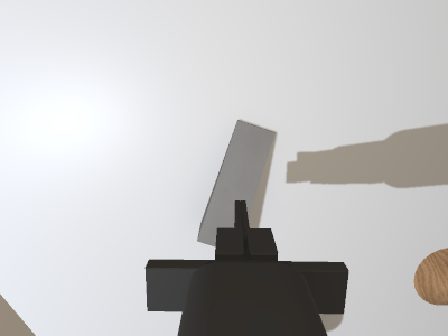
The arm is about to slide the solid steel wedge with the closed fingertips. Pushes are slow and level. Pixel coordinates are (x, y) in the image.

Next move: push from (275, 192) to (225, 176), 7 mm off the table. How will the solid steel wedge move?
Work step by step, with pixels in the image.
In the image, it goes mostly left.
The center of mass is at (231, 197).
The push's line passes above the center of mass.
Pushing left, above the center of mass, turns it counterclockwise.
Answer: It slides, and turns counterclockwise by about 35° (seen from above).
